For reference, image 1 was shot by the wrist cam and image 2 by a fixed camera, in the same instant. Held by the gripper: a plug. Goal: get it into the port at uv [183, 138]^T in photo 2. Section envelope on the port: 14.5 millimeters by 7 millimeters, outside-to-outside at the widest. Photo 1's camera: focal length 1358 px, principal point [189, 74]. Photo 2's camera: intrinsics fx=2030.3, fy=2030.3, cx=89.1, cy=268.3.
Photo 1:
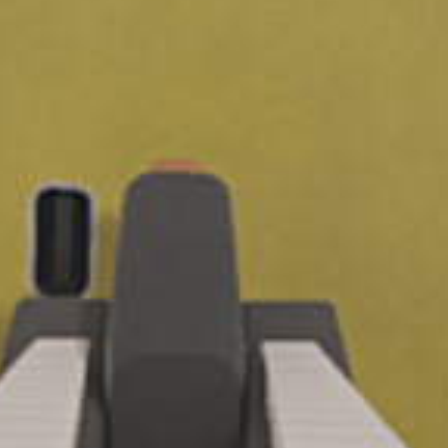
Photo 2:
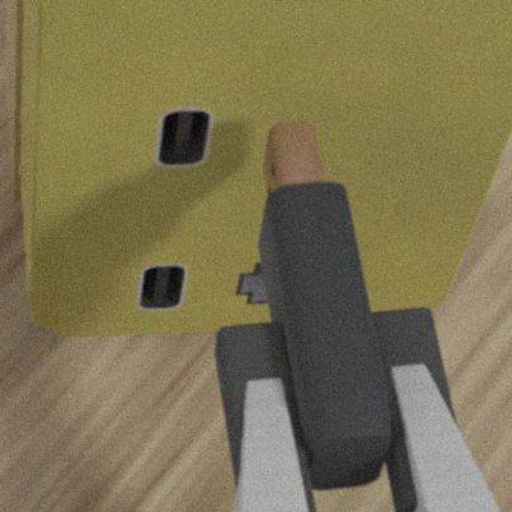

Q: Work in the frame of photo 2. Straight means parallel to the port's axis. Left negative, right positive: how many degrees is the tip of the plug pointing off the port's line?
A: -2°

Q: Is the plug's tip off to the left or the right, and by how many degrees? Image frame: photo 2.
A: The left, 2°

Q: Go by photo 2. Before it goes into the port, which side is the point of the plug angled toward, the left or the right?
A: It's angled toward the left.

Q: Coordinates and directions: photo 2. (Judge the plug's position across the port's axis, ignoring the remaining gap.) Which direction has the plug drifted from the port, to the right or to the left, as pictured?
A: It has drifted to the right.

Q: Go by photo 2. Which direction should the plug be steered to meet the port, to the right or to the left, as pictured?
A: It should be steered to the left.

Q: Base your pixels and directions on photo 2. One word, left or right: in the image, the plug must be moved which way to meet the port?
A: left

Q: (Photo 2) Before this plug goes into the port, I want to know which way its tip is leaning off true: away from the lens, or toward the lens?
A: Toward the lens

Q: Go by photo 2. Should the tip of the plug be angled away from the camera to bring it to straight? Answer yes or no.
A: yes

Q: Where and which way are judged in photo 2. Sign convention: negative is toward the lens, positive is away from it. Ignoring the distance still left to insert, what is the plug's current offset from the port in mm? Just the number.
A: -4.6

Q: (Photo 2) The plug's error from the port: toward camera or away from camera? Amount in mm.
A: Toward camera, 4.6 mm.

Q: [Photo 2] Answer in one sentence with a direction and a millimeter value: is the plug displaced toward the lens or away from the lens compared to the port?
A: It is displaced 4.6 mm toward the lens.
